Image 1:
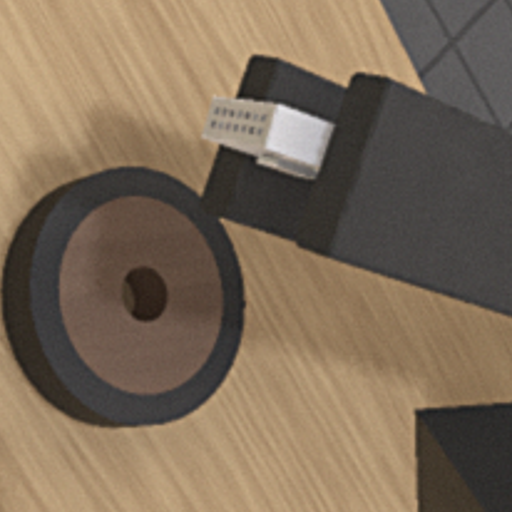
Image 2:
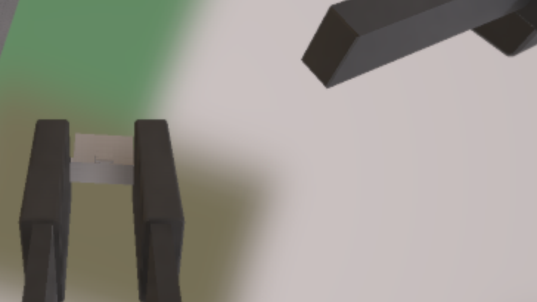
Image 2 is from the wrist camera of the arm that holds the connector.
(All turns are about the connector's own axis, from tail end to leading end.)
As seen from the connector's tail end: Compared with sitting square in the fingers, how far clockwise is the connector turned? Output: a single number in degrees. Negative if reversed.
3

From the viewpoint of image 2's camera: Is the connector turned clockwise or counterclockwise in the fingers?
Clockwise

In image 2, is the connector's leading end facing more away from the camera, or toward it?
Away
